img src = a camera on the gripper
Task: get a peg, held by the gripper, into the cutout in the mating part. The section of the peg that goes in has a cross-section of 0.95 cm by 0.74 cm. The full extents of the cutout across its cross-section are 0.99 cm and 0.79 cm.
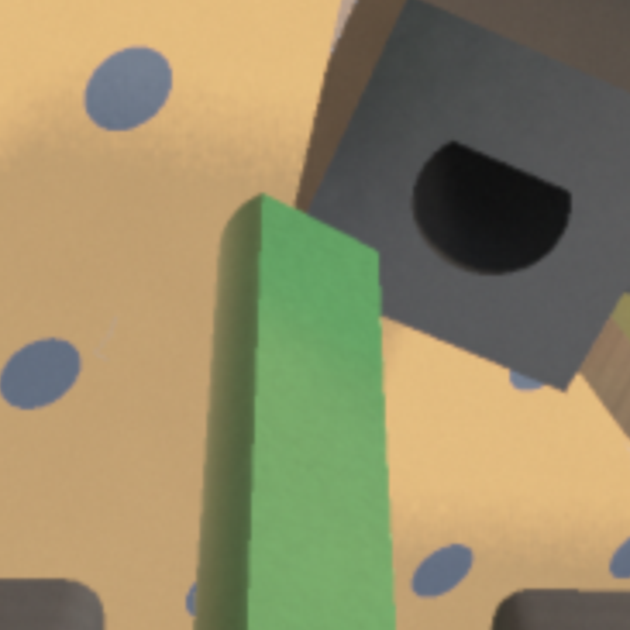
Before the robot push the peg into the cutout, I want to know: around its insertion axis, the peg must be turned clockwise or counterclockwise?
Counterclockwise
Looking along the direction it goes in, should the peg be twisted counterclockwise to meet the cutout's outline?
Yes.
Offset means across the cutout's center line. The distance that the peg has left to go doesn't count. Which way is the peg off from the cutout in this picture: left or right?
left
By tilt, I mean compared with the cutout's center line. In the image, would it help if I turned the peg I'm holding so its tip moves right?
Yes
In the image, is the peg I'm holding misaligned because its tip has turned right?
No
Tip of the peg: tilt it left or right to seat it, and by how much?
Right by 6°
